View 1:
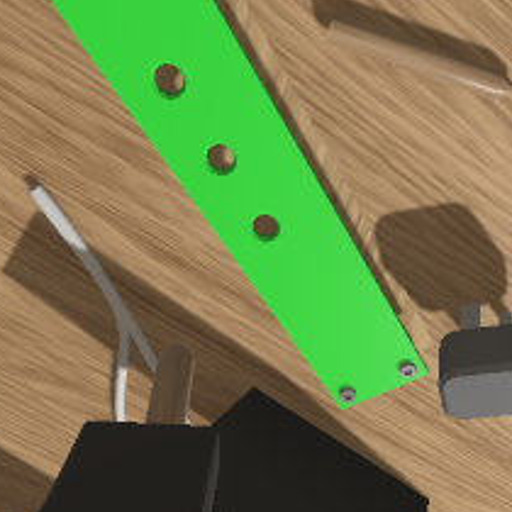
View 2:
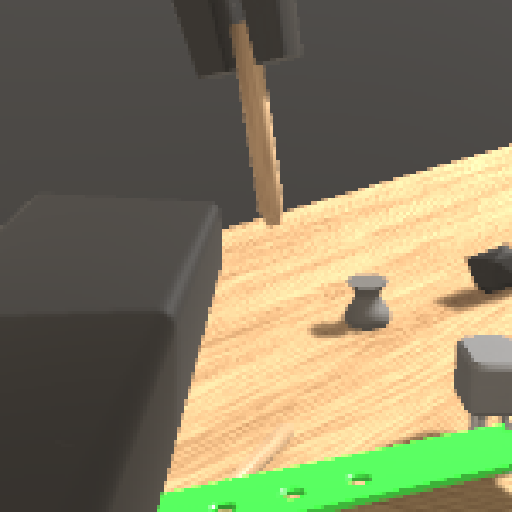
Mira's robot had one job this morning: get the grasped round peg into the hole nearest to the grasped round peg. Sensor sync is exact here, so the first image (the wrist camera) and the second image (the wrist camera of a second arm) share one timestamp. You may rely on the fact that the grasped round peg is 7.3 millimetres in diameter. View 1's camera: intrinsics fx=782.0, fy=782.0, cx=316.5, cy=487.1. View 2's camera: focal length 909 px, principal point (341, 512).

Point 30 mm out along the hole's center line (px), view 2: (285, 405)
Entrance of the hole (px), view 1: (219, 159)
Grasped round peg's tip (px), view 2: (273, 225)
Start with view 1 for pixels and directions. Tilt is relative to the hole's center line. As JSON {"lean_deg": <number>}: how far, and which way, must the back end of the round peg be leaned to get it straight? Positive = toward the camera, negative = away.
{"lean_deg": -5}
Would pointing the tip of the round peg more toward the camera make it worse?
No
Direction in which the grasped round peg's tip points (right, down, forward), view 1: [-0.04, -0.67, 0.74]
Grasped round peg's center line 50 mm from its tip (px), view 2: (244, 27)
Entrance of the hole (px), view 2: (292, 493)
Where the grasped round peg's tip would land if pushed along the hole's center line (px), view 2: (295, 494)
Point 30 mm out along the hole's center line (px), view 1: (208, 212)
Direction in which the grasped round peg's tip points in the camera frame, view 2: [0.13, 0.91, 0.39]
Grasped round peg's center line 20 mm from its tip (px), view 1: (168, 408)
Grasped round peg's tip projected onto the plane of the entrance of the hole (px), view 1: (217, 163)
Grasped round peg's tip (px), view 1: (178, 349)
